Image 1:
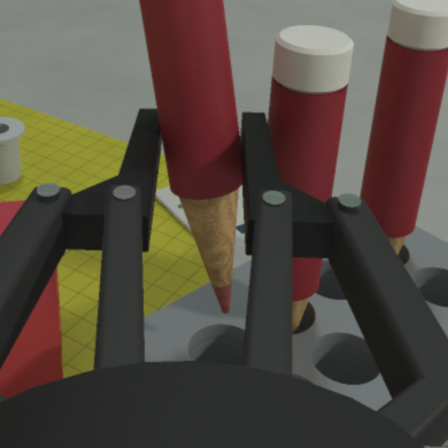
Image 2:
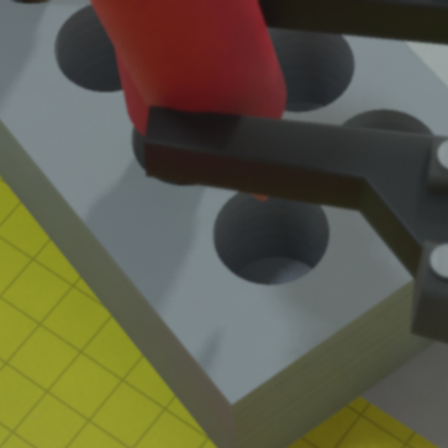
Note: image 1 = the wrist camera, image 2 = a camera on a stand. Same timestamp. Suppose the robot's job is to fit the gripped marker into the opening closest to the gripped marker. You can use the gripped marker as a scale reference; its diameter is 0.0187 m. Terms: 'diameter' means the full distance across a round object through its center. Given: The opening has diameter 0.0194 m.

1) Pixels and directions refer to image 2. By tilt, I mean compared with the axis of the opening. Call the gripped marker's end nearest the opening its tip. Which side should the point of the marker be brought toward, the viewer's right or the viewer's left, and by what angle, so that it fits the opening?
The viewer's left, 7°
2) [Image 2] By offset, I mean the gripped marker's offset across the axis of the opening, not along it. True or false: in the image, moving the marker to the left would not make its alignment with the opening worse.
False
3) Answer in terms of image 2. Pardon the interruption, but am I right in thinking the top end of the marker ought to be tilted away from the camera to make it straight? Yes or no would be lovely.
Yes
